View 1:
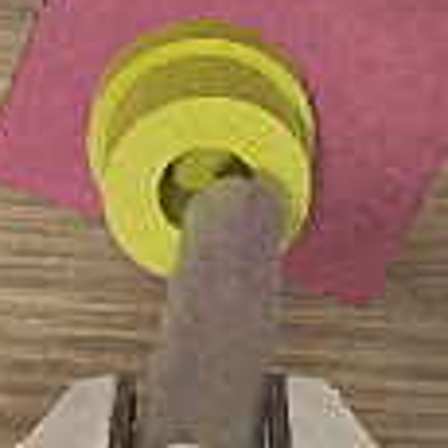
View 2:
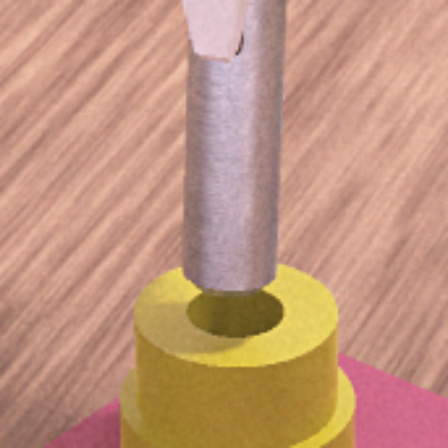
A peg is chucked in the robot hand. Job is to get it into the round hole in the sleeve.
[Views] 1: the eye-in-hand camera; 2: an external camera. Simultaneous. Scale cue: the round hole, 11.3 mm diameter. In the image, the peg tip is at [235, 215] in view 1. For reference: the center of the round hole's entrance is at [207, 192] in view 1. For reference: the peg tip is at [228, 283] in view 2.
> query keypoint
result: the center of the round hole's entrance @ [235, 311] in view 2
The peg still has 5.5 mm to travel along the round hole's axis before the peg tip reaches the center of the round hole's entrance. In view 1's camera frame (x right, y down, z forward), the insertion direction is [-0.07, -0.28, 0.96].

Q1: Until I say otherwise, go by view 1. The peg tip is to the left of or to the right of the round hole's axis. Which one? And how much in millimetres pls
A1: right, 2.8 mm

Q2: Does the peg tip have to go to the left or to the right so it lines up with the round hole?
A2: left

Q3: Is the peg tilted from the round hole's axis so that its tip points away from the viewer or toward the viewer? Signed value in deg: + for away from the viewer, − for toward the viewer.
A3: 1
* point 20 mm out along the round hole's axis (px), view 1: [217, 291]
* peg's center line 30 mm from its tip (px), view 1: [208, 387]
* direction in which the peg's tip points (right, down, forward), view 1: [0.08, -0.27, 0.96]
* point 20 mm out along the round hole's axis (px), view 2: [233, 161]
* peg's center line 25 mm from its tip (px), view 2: [235, 78]
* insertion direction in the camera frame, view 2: [0.07, 0.89, 0.44]
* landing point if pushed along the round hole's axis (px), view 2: [229, 324]
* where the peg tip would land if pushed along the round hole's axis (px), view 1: [232, 191]
